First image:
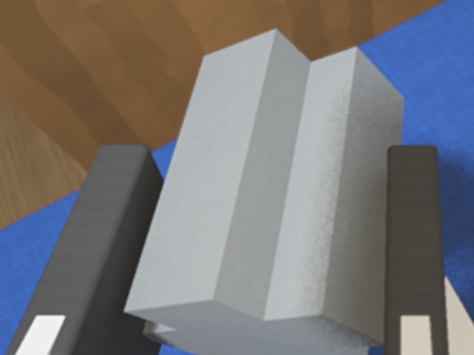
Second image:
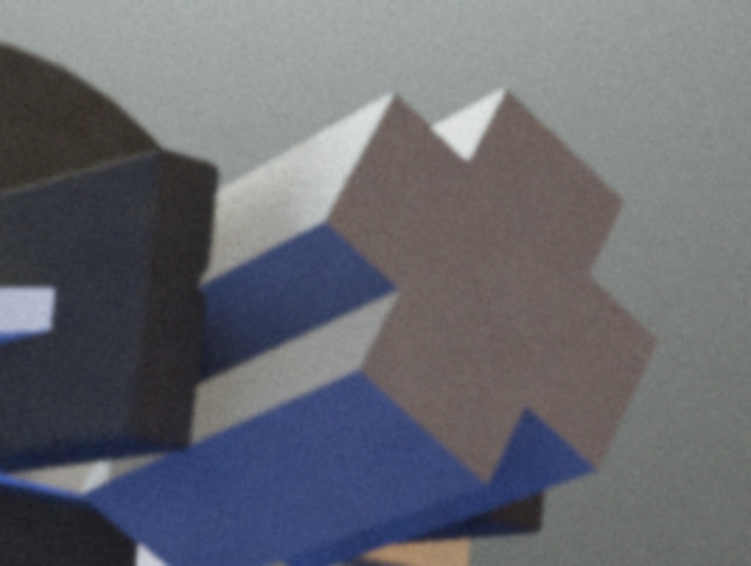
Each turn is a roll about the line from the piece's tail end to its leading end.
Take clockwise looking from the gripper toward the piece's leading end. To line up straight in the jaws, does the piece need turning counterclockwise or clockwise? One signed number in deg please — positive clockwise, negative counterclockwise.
30
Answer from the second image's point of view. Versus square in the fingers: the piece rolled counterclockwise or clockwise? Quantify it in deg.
30 deg clockwise
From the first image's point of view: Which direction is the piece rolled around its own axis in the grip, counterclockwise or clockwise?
counterclockwise
